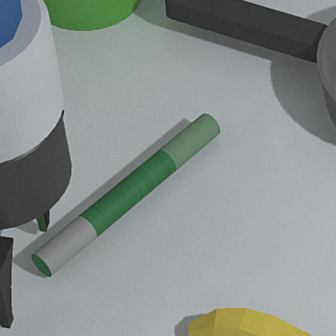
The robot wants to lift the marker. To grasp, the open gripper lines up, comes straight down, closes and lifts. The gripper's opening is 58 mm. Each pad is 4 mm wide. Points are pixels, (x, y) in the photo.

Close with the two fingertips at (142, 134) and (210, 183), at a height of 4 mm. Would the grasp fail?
No.
